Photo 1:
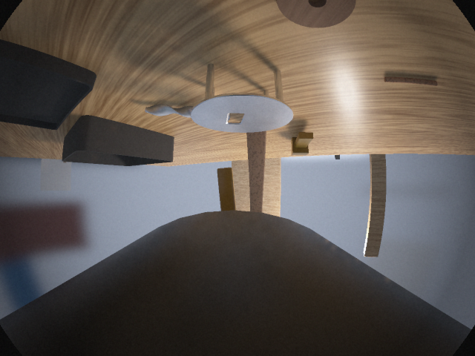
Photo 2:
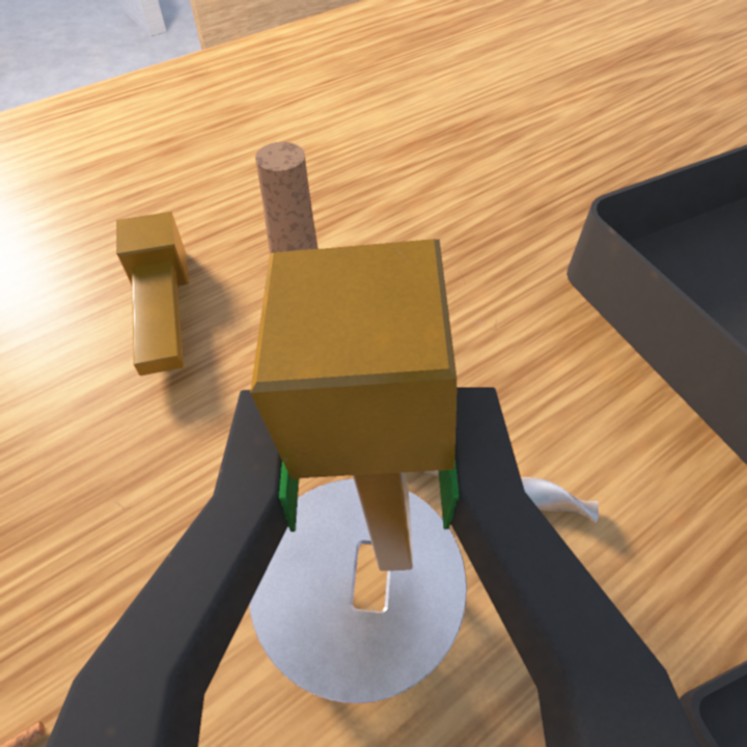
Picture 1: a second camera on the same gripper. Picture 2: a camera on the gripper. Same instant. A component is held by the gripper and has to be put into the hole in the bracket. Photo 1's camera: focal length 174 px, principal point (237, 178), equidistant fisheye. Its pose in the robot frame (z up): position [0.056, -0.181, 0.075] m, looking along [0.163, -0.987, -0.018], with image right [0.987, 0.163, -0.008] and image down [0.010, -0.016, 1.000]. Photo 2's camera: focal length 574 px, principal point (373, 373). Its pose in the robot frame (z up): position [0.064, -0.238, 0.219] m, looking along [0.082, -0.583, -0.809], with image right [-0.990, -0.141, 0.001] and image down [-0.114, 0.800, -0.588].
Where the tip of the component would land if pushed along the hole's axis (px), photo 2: (391, 573)
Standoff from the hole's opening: 34.2 mm
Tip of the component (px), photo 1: (225, 168)
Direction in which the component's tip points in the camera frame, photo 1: [-0.09, -1.00, 0.00]
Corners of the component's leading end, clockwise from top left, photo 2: (379, 503), (407, 501), (411, 568), (380, 569)
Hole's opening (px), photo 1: (235, 119)
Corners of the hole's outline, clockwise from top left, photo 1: (229, 113), (244, 114), (240, 124), (227, 123)
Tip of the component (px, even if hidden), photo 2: (394, 534)
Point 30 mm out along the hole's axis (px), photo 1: (234, 162)
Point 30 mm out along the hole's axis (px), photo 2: (371, 542)
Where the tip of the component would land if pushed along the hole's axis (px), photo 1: (226, 119)
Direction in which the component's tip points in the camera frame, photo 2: [0.10, 0.60, 0.80]
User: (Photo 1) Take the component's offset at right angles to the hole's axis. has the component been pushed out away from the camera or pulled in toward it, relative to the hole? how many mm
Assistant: pushed out away from the camera, 0.8 mm
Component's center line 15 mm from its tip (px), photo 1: (227, 191)
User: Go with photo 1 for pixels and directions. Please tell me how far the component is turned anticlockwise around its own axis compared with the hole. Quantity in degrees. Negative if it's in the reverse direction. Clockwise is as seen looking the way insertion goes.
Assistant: +6
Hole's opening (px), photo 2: (371, 575)
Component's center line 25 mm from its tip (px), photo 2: (387, 495)
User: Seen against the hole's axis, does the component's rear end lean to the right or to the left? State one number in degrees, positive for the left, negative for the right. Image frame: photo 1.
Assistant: -6
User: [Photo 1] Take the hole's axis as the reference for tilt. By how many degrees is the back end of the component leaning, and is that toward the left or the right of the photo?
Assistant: 6°, toward the right.
